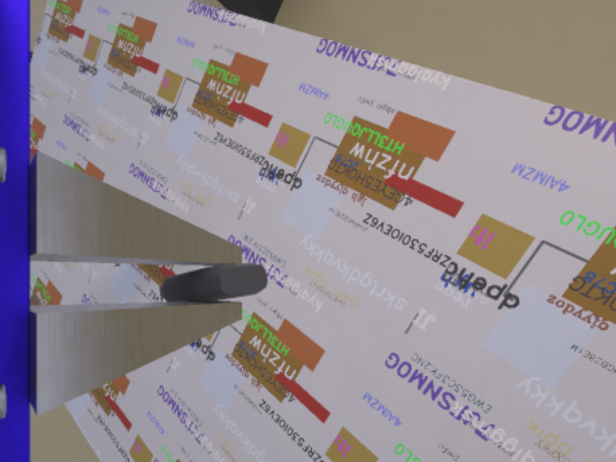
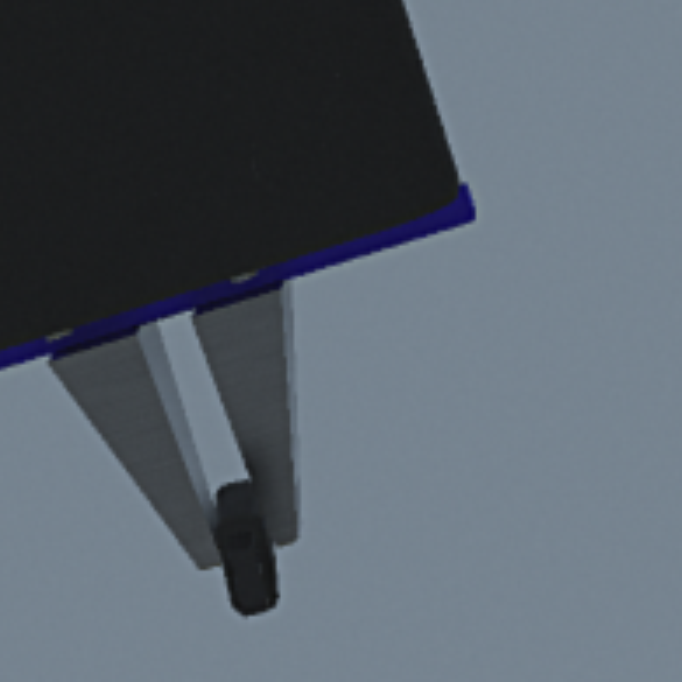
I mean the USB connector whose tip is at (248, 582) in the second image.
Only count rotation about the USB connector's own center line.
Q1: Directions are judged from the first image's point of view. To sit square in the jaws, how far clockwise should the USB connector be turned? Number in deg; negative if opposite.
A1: 7
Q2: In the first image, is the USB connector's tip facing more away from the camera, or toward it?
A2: Away
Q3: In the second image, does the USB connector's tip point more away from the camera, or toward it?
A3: Toward
